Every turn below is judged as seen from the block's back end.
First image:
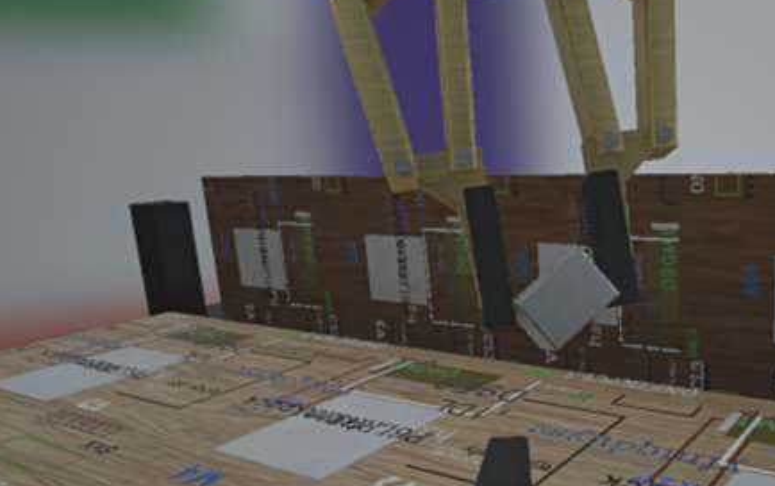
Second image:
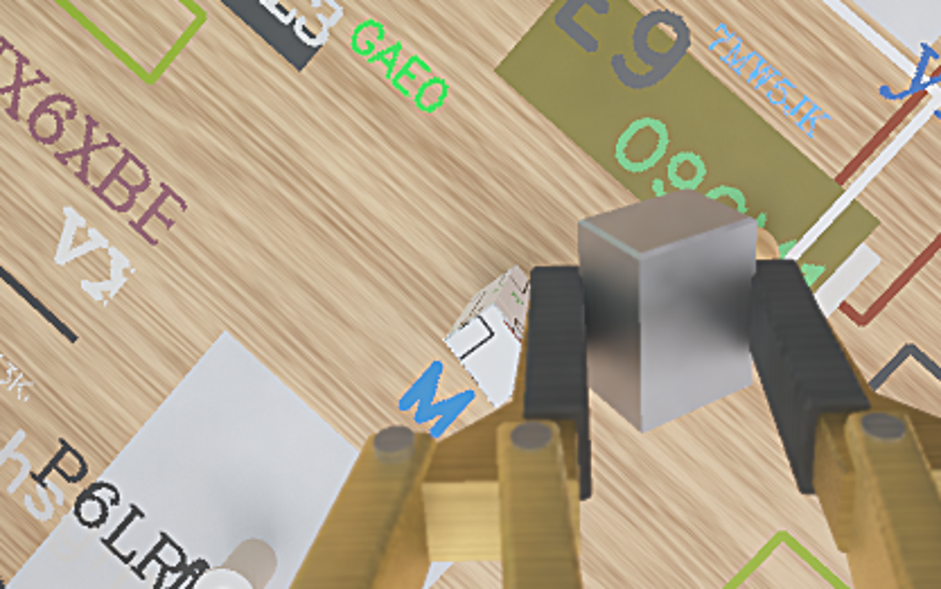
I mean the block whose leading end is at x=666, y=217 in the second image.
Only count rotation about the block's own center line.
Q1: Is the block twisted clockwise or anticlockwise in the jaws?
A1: clockwise
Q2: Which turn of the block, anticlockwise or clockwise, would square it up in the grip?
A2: anticlockwise
